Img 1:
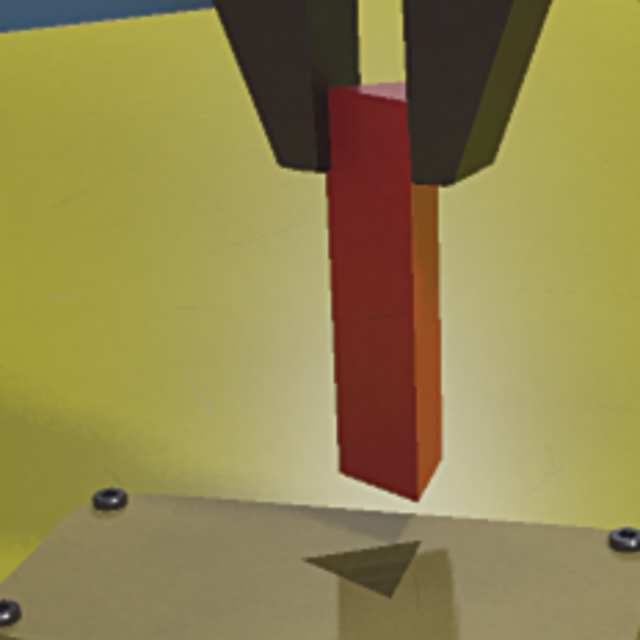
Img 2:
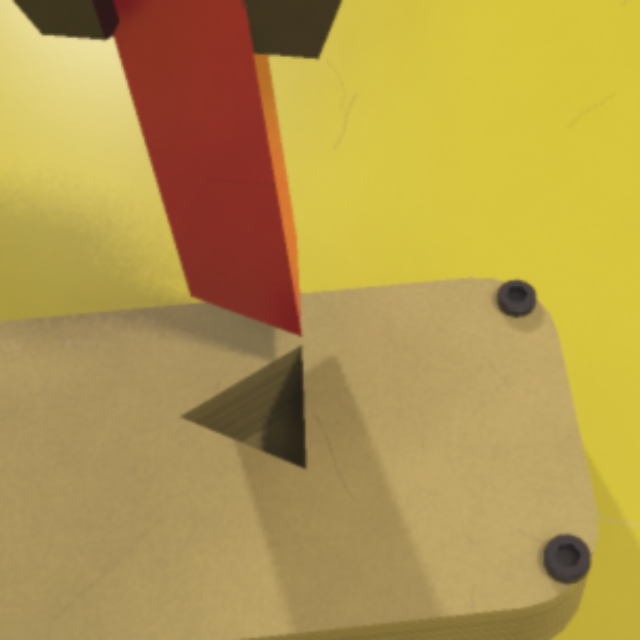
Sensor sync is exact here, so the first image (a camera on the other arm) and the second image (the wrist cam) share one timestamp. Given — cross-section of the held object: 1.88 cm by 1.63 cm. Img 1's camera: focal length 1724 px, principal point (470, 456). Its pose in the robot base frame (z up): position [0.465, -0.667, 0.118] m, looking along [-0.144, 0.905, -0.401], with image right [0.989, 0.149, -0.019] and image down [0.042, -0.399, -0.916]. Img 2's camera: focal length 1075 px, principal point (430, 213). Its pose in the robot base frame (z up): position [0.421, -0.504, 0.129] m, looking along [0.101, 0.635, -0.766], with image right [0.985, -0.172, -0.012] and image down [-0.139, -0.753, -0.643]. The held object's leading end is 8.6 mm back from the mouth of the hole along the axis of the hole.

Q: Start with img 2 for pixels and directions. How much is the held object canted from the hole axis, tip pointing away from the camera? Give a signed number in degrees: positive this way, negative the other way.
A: 0
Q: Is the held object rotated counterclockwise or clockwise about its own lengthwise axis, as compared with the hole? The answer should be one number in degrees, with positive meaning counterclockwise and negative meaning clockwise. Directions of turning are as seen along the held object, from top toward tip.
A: 1
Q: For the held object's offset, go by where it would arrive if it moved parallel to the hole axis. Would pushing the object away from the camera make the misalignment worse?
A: Yes
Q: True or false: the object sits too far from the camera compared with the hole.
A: True
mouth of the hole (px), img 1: (371, 565)
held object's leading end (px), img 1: (400, 480)
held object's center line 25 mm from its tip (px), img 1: (396, 341)
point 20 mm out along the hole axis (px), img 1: (365, 453)
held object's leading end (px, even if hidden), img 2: (263, 291)
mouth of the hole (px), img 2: (262, 408)
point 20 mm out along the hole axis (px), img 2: (243, 333)
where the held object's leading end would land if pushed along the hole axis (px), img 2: (271, 323)
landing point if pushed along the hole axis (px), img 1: (402, 526)
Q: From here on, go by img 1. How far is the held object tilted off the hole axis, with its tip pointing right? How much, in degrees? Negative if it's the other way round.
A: -1
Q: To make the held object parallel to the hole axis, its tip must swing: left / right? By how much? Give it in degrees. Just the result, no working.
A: right, 1°
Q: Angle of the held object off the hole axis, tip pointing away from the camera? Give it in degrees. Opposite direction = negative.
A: 0
